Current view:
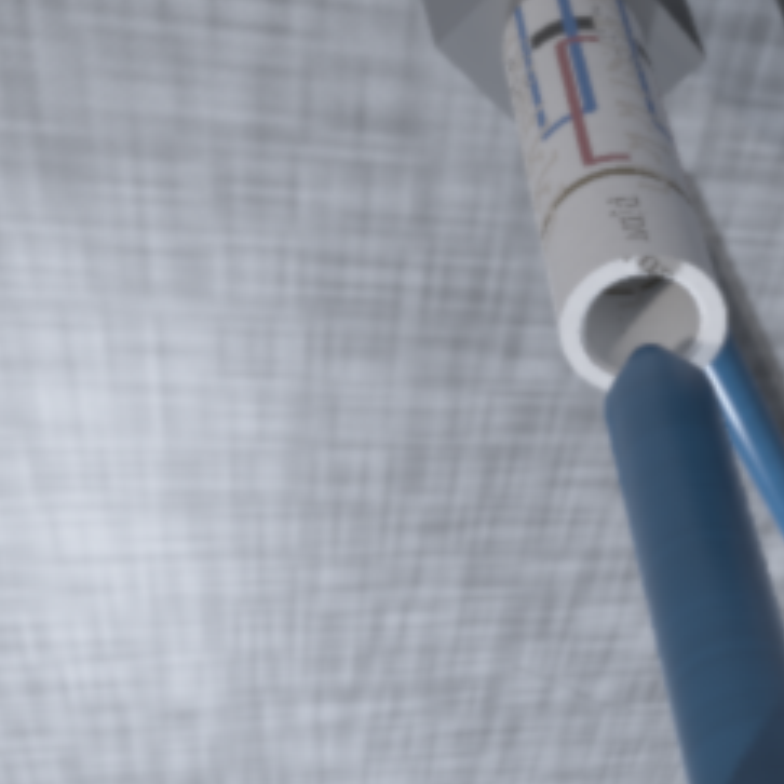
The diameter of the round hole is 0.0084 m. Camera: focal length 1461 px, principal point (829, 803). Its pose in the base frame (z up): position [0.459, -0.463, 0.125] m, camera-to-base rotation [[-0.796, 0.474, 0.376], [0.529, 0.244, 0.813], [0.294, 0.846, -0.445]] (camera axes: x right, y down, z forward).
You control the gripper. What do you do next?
It's lined up and straight, so slide it straight in.

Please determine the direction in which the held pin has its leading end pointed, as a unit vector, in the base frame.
[0.01, 0.13, -0.99]

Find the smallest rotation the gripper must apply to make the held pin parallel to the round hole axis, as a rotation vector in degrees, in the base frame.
[0, 0, 0]

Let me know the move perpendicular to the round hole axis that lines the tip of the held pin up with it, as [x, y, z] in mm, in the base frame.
[-0.2, 0.0, 0.0]
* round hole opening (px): (644, 328)
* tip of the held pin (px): (649, 360)
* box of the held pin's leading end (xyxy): [628, 342, 670, 378]
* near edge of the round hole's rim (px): (631, 279)
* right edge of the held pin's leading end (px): (670, 355)
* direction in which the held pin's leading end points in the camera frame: [-0.23, -0.80, 0.55]
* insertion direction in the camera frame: [-0.23, -0.81, 0.54]
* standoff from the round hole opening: 3 mm
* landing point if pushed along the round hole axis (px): (641, 330)
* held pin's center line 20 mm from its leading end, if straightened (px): (701, 567)
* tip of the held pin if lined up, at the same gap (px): (651, 358)
